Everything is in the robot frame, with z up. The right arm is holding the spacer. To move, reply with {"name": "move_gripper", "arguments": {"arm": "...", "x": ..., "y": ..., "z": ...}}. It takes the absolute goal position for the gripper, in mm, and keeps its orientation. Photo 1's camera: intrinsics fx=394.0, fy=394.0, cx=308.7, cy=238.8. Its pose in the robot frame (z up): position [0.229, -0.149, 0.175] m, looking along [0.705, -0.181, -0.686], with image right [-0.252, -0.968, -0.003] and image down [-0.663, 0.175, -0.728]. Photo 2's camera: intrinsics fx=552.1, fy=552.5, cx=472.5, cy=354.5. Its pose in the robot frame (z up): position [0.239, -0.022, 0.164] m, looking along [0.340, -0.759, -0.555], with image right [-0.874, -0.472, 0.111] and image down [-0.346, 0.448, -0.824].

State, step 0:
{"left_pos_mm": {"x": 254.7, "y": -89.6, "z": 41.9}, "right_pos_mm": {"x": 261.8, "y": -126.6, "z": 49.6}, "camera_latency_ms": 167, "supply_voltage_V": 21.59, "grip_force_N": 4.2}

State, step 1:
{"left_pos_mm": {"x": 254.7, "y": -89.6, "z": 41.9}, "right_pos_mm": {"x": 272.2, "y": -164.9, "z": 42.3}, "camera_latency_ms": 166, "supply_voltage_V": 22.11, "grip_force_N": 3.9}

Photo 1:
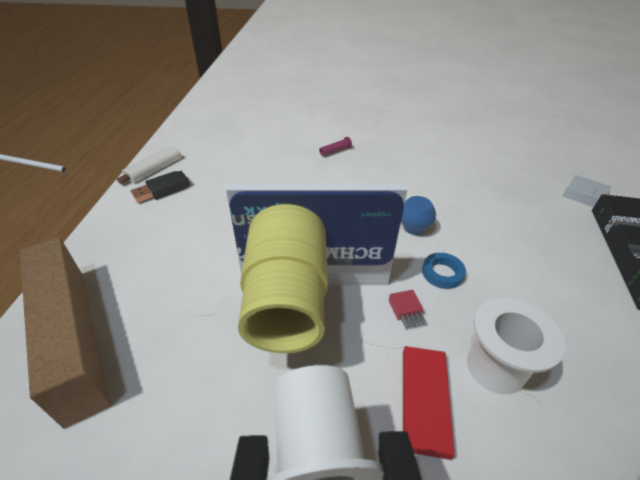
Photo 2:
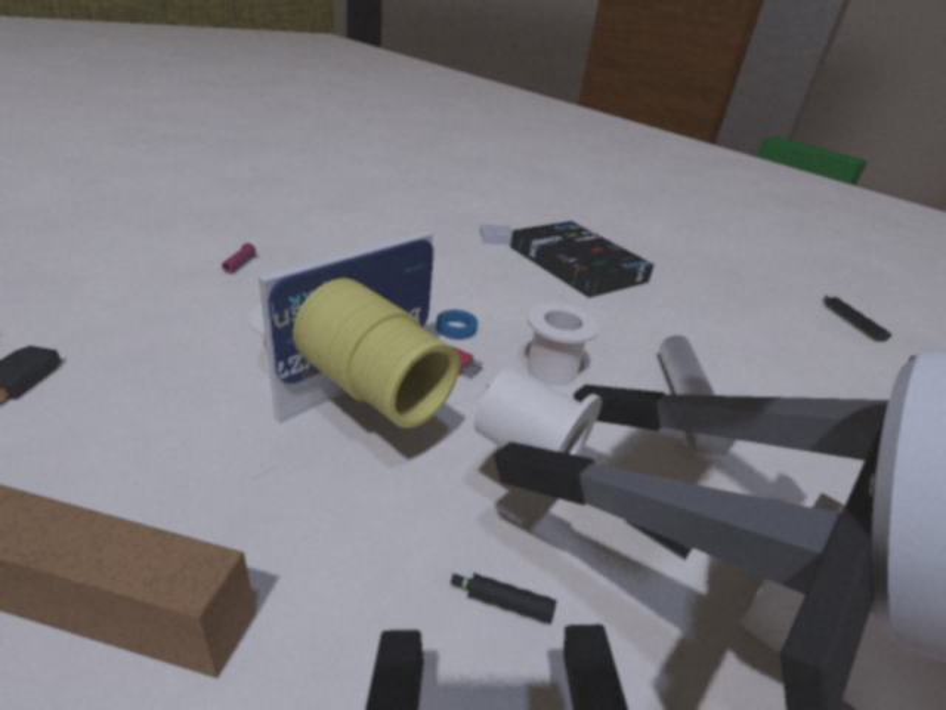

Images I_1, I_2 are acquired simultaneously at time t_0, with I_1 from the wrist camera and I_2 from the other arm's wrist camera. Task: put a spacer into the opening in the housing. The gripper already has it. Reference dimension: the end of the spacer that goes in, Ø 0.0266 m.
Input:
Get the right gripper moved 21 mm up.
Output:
{"name": "move_gripper", "arguments": {"arm": "right", "x": 272.2, "y": -164.9, "z": 63.3}}
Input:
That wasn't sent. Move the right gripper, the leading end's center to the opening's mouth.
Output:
{"name": "move_gripper", "arguments": {"arm": "right", "x": 297.5, "y": -159.4, "z": 39.9}}
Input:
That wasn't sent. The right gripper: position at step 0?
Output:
{"x": 261.8, "y": -126.6, "z": 49.6}
